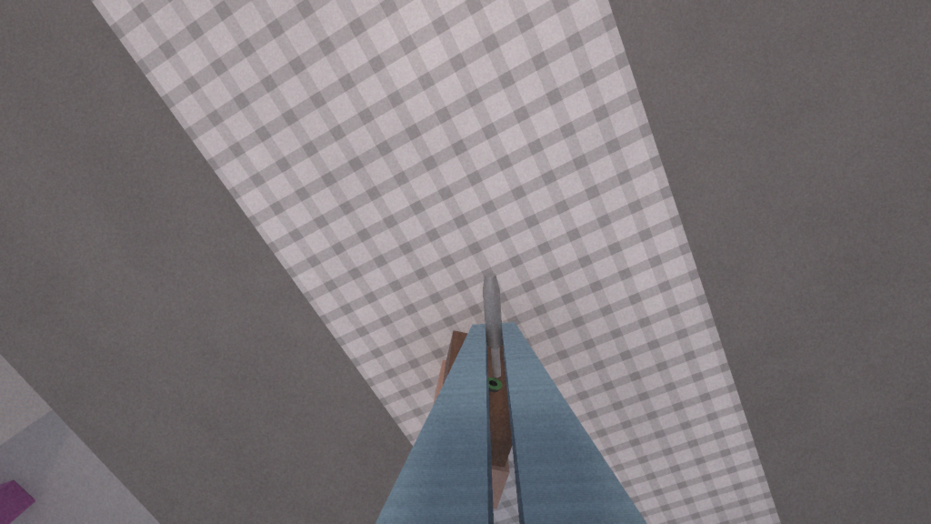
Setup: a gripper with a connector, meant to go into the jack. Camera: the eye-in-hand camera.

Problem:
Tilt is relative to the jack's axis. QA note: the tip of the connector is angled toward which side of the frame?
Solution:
Right

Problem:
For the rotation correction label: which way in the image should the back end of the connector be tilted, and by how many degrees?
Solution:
Right, 16°

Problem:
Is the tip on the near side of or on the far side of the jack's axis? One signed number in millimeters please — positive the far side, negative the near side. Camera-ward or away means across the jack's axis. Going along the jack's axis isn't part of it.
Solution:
-2.9

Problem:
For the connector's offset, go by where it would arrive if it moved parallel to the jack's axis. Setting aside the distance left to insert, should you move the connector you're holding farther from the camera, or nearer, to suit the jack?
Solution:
Farther

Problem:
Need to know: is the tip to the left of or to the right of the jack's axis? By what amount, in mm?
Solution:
0.7 mm right

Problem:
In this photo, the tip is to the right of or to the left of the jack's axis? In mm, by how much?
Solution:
0.7 mm right

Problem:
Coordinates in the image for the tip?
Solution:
(496, 375)

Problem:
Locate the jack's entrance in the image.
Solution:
(493, 383)

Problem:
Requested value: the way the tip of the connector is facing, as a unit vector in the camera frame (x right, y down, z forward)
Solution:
[0.09, 0.93, 0.36]

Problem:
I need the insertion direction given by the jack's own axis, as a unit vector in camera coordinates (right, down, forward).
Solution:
[-0.21, 0.91, 0.35]

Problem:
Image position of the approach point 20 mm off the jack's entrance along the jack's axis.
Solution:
(503, 349)

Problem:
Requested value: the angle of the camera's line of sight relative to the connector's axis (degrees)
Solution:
52

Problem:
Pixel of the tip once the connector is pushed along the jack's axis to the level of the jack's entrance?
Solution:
(493, 387)

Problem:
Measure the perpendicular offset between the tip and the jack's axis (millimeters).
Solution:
3.0
